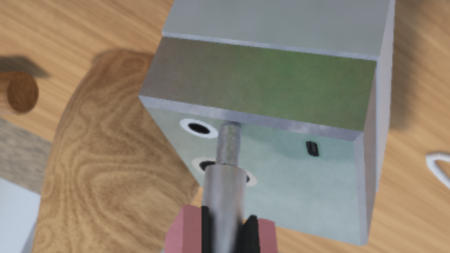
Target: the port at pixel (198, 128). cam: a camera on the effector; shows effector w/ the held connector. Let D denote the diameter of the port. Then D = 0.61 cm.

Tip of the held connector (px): (230, 126)
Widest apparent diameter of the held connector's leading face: 16 px
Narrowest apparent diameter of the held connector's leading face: 6 px
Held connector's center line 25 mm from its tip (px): (220, 232)
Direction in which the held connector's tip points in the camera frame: [0.11, -0.90, 0.43]

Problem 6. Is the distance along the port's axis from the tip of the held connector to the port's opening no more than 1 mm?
Yes
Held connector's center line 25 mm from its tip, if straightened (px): (198, 227)
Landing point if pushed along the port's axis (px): (231, 124)

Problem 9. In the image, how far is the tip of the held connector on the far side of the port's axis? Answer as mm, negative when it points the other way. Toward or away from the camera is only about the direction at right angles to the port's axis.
-9.3

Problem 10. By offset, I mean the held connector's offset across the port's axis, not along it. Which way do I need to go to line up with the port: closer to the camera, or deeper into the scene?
Deeper into the scene.

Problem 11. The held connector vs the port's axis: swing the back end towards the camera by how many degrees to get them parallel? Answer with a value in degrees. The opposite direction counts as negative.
1.5

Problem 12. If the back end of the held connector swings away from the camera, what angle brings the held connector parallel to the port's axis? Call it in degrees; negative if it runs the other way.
-1.5

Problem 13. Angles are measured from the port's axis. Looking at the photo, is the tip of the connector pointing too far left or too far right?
It's pointing too far left.

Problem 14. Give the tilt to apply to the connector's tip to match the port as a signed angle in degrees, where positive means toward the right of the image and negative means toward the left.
+11.2°
